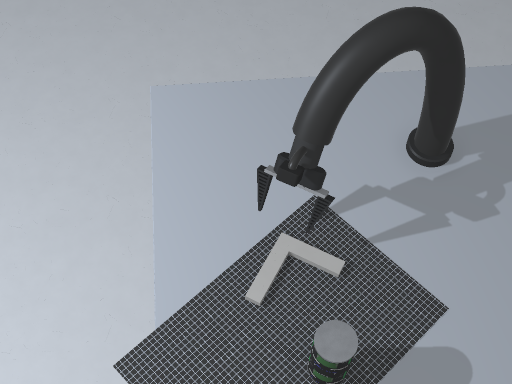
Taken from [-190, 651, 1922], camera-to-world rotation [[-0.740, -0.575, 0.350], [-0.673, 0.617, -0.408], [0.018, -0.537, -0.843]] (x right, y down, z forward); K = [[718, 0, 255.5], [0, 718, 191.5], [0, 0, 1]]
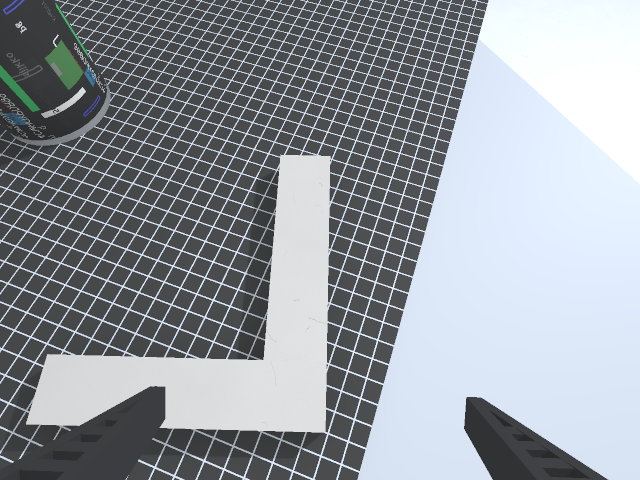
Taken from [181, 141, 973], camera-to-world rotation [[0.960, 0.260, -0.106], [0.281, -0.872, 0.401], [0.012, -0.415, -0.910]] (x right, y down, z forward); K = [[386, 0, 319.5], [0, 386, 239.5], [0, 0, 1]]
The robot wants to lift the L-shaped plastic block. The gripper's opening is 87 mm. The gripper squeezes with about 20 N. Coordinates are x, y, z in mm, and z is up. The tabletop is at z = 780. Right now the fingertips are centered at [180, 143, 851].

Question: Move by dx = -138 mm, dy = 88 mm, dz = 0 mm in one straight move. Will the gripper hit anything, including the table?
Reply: No

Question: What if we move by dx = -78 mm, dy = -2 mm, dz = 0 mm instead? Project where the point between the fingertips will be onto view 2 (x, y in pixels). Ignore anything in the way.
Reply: [73, 336]

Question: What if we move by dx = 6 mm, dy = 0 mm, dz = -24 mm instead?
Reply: [331, 414]

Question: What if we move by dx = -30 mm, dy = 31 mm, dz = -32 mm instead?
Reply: [267, 307]

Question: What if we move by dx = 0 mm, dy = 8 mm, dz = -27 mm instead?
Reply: [321, 385]

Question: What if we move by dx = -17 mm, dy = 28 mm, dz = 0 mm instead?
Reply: [290, 299]

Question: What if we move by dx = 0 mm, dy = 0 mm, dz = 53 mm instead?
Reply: [315, 401]
